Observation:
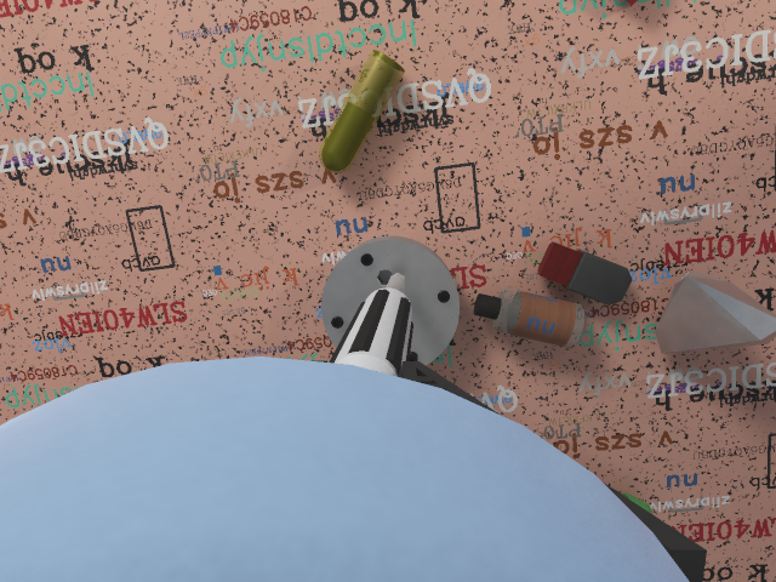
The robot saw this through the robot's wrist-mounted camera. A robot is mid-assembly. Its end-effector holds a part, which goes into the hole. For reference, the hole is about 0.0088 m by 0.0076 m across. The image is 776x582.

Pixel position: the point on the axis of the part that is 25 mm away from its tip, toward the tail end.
(394, 291)
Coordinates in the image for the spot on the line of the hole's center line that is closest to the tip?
(384, 280)
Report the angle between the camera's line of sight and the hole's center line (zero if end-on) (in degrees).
11°
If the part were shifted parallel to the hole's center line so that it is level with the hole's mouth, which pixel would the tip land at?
(398, 277)
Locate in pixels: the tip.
(397, 280)
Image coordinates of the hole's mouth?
(385, 277)
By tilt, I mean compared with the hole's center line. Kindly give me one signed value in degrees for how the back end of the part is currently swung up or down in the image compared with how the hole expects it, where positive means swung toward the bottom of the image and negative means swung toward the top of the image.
+2°
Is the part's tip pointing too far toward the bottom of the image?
No
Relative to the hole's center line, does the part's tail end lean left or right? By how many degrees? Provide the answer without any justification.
left, 2°
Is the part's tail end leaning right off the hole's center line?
no
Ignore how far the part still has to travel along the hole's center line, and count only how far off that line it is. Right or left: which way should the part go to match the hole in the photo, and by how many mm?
Left, 6.8 mm
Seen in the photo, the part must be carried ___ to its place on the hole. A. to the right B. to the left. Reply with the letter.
B
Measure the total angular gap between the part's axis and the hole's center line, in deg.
3°
